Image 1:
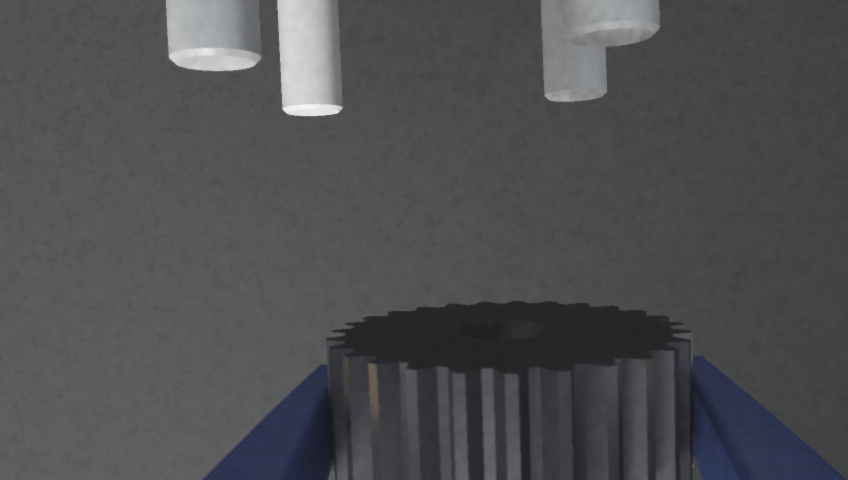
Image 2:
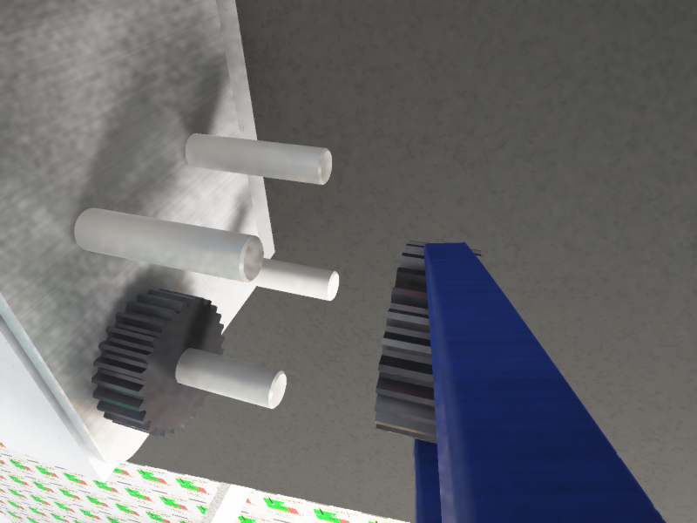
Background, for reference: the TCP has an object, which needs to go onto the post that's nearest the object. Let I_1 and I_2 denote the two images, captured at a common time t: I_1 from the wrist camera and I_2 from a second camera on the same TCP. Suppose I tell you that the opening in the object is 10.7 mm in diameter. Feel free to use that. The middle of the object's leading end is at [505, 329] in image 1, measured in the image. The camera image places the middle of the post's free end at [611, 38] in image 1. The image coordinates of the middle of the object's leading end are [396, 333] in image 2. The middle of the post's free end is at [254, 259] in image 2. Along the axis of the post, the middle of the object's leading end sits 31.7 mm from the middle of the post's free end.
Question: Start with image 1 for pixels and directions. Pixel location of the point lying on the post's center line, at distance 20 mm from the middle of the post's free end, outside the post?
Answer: [617, 220]

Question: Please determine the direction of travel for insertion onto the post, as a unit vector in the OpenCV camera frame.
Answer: [-0.04, -1.00, -0.03]

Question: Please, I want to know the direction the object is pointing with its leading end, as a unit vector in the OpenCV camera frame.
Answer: [-0.03, -1.00, -0.07]

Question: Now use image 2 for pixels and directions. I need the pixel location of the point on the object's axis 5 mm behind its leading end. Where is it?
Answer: [419, 337]

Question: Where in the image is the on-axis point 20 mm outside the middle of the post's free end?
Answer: [342, 276]

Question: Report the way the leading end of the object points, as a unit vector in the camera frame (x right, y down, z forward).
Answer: [-0.96, -0.15, 0.23]

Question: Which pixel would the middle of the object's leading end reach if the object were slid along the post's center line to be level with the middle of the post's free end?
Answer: [262, 304]

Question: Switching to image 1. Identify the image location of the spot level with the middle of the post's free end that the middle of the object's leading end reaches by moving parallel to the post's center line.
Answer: [493, 45]

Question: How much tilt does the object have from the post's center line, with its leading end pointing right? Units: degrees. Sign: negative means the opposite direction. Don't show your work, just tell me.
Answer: 1

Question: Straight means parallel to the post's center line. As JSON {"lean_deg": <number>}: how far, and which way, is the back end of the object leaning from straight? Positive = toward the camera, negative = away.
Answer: {"lean_deg": -2}

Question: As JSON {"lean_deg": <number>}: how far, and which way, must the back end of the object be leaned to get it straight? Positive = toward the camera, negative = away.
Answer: {"lean_deg": 2}

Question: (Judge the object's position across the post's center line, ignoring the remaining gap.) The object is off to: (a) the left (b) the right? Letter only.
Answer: a
